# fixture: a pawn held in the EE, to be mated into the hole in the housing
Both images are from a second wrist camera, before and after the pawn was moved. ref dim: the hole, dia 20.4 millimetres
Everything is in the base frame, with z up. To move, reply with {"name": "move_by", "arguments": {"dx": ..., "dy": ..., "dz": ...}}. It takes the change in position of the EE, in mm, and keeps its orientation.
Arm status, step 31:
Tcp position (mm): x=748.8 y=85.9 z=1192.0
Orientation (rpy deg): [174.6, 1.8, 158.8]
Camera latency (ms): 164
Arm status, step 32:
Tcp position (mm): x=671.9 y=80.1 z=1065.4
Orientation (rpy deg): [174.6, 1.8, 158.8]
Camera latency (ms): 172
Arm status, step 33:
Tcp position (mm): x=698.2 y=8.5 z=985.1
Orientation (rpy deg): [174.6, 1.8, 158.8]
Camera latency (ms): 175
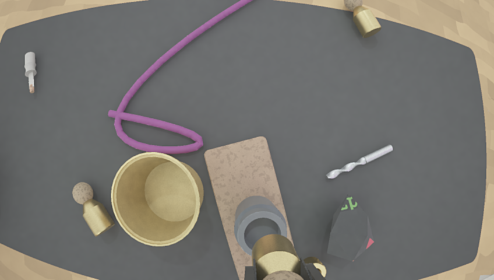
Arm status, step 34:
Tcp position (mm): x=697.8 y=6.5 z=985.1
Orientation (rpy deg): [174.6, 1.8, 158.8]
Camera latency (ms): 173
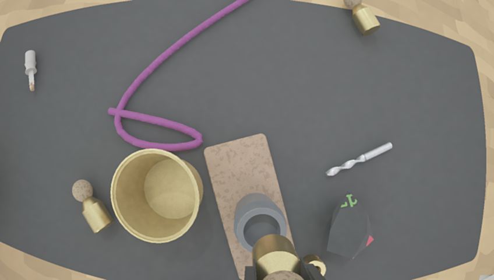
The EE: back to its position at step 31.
{"name": "move_by", "arguments": {"dx": 51.0, "dy": 79.4, "dz": 206.9}}
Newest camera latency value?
173 ms
